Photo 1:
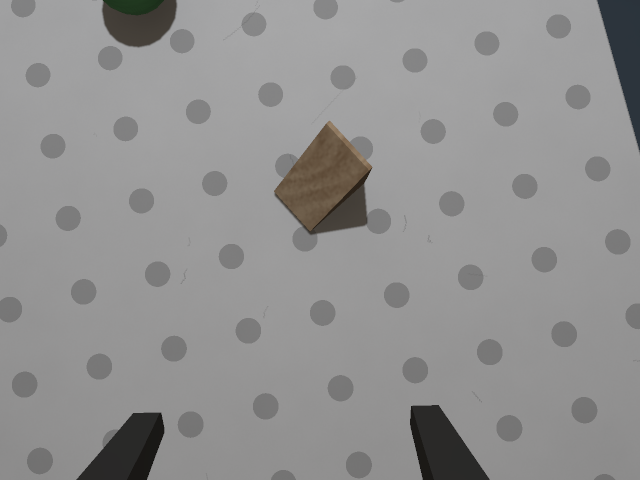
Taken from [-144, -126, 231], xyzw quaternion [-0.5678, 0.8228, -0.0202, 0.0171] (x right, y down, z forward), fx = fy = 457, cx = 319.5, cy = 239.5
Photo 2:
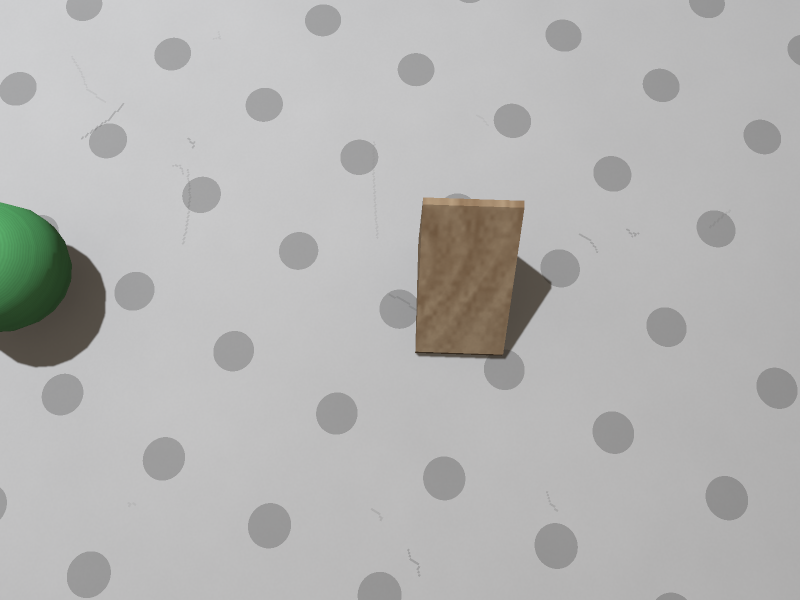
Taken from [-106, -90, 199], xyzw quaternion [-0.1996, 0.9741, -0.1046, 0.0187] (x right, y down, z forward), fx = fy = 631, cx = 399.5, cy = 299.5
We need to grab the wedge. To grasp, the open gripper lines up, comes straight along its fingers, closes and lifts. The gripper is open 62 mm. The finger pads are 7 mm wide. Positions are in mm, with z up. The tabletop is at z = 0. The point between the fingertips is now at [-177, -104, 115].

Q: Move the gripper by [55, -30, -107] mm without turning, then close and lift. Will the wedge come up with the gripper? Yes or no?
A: No

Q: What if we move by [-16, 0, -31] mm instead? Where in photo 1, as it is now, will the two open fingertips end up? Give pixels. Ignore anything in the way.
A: [214, 436] and [410, 431]

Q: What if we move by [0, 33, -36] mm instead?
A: [108, 418] and [296, 413]
